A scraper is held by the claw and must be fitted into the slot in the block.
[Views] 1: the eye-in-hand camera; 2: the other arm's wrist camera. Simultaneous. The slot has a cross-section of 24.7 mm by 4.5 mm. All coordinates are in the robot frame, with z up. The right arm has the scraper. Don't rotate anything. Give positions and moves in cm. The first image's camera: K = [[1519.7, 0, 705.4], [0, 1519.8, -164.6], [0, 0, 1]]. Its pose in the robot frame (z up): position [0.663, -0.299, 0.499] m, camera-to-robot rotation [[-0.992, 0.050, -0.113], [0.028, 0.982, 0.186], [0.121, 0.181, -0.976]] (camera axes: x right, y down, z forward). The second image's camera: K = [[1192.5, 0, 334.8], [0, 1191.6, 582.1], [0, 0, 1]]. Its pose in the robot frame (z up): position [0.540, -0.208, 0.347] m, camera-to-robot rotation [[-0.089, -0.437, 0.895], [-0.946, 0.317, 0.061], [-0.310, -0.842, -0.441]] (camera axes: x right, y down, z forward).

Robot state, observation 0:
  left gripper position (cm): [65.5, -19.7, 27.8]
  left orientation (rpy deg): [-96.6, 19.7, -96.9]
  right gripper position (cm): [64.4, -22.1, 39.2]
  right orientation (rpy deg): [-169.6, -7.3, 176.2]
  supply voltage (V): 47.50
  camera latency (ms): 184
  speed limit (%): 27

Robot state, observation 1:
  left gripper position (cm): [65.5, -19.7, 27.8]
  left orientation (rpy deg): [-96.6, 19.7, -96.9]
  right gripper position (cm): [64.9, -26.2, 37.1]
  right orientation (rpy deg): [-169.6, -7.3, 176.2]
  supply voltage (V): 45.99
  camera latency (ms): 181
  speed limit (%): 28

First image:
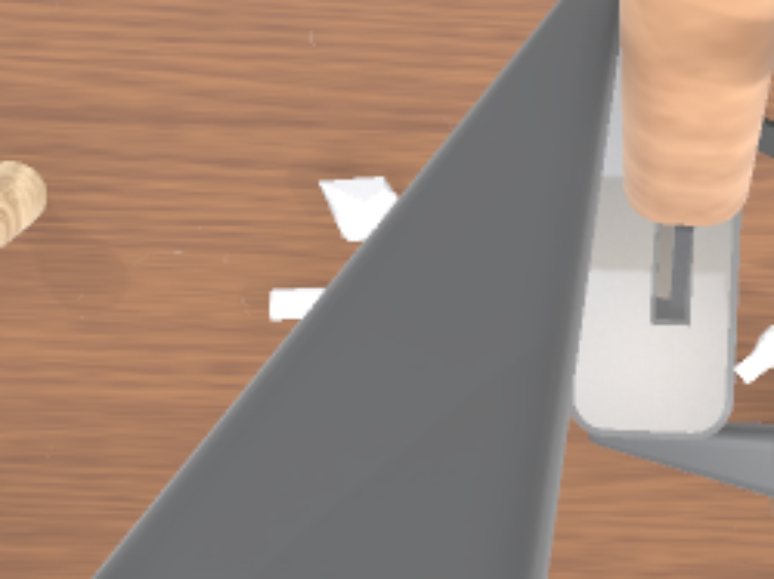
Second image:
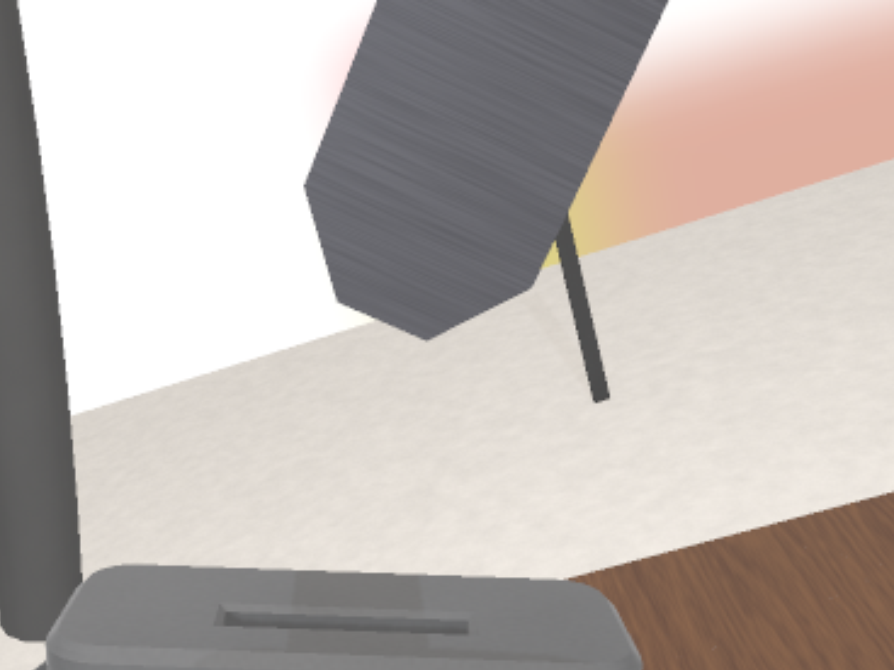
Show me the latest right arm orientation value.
[-169.6, -7.3, 176.2]
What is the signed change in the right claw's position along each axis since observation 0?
[0.5, -4.1, -2.1]
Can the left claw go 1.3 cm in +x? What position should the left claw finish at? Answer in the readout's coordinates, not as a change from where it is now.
[66.8, -19.7, 27.8]
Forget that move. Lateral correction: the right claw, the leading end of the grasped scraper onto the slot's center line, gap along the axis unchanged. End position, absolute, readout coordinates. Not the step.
[65.0, -26.0, 37.2]
